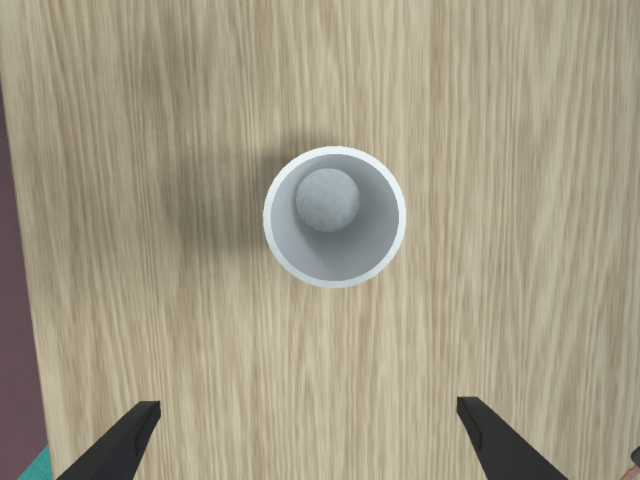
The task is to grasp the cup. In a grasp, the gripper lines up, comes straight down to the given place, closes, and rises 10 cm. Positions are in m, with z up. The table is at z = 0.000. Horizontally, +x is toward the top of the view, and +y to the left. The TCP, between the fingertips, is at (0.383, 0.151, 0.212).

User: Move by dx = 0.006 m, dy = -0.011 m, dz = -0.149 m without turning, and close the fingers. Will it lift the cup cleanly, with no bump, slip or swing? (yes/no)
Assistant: no

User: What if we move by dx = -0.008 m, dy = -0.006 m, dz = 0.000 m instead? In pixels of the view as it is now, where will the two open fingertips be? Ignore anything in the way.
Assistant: (184, 434) and (476, 430)

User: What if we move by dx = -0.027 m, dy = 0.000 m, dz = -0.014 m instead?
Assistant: (177, 469) and (440, 465)

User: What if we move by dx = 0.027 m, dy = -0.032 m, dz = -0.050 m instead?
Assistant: (287, 265) and (511, 263)

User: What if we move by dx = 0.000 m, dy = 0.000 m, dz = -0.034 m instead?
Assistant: (189, 357) and (428, 354)

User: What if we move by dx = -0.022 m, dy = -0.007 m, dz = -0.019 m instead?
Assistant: (203, 445) and (457, 441)

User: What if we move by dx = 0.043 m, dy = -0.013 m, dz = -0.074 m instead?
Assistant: (241, 213) and (442, 212)

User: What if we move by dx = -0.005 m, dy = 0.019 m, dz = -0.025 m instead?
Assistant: (123, 384) and (375, 381)
